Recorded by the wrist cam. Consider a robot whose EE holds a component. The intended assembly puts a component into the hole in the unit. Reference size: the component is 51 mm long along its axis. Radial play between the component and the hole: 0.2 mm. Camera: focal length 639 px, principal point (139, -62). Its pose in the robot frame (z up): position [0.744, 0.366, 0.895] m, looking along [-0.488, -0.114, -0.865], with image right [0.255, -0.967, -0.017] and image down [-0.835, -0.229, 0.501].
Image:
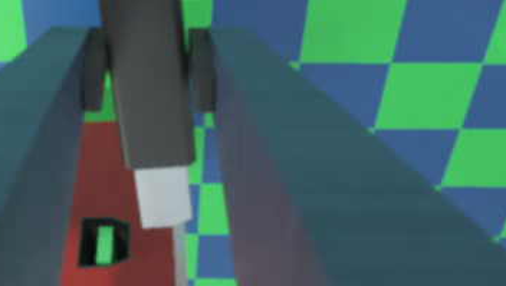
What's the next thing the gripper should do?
Tilt the component's back end 3 degrees right and 7 degrees toward the camera, pivoting on its tip. Move the component 10 mm left and 2 mm away from the camera. Then slide it straight in.
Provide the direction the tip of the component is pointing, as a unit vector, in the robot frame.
[-0.93, -0.36, 0.12]
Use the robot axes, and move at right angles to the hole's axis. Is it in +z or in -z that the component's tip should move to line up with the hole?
-z
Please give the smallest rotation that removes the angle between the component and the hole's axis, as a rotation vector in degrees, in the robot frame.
[2, -7, -3]
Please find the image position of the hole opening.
(104, 241)
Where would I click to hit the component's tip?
(167, 206)
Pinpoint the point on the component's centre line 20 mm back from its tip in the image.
(154, 100)
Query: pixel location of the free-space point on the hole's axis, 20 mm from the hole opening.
(93, 156)
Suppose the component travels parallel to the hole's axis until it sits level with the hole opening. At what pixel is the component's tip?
(169, 244)
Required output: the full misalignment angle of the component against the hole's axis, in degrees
8 degrees
